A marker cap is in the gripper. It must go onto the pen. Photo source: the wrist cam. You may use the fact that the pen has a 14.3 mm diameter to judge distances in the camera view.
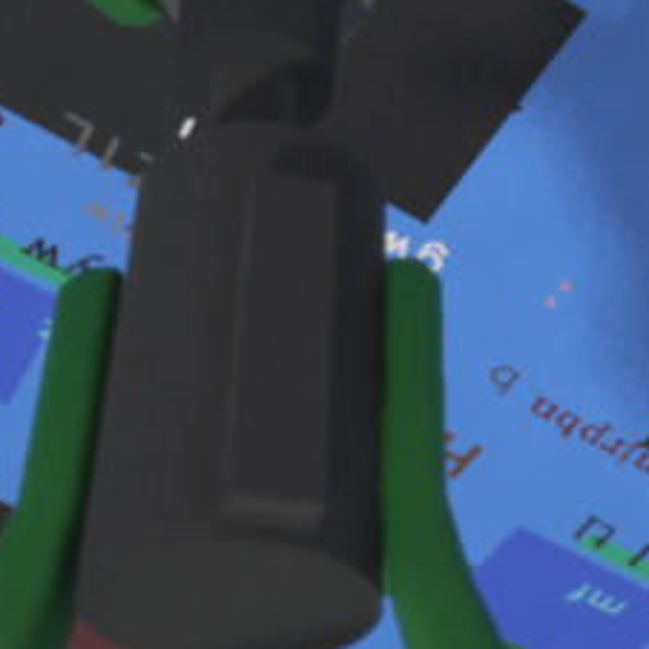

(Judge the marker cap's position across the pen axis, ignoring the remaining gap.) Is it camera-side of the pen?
Yes.

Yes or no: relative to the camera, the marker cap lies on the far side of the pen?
No

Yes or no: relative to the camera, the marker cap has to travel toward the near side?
No

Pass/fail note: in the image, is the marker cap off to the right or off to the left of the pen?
Off to the right

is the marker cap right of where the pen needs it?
yes

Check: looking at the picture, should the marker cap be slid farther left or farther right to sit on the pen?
Farther left
